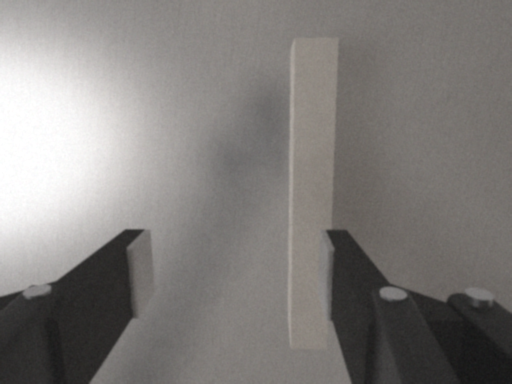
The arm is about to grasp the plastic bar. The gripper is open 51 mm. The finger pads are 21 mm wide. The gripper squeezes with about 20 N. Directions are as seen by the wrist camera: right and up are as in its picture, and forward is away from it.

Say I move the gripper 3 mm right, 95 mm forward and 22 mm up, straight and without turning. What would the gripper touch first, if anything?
The plastic bar
